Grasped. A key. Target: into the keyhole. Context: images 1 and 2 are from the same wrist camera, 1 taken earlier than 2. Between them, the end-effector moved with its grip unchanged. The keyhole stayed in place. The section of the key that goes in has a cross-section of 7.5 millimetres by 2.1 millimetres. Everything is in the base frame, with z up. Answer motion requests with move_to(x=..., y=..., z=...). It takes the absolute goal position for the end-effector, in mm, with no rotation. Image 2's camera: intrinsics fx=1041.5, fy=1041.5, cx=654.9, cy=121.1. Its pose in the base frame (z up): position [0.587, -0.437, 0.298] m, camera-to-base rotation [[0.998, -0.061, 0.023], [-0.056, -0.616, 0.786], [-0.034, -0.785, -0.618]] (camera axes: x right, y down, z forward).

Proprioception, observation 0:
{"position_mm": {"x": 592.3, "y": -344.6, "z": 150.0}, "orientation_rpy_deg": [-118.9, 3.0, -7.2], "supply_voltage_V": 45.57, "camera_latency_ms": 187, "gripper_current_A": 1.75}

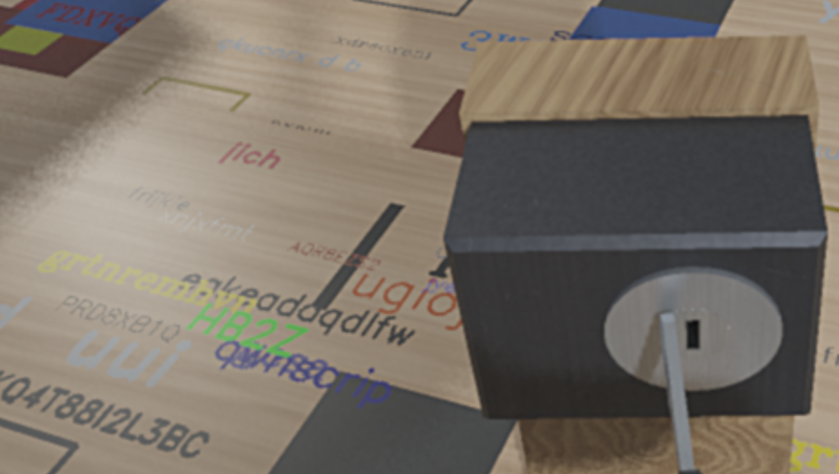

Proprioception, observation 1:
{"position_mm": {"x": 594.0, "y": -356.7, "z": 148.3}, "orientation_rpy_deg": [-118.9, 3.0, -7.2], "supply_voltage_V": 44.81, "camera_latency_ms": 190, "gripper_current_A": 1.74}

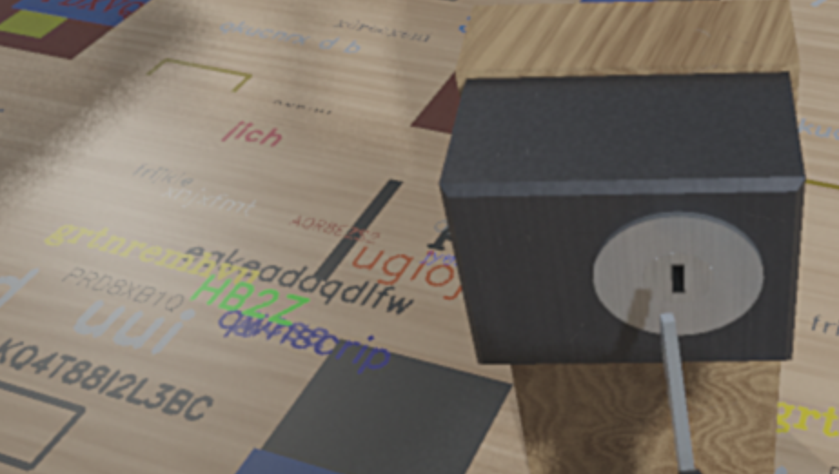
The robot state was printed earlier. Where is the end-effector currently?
{"x": 594.0, "y": -356.7, "z": 148.3}
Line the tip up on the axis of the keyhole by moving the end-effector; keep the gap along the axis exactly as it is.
move_to(x=596.1, y=-356.8, z=144.4)
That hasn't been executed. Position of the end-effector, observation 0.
{"x": 592.3, "y": -344.6, "z": 150.0}
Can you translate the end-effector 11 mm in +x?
move_to(x=605.0, y=-356.7, z=148.3)
